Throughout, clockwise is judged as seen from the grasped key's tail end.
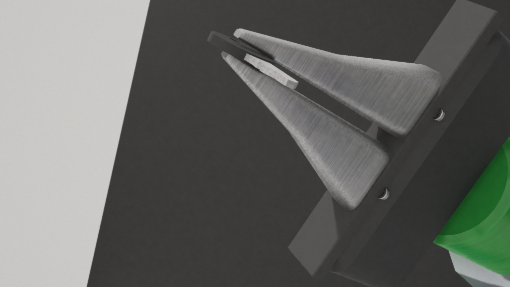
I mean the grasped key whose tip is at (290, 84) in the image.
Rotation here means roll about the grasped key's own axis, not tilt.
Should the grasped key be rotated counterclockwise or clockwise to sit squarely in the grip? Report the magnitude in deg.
7 degrees counterclockwise

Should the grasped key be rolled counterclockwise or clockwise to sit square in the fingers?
counterclockwise
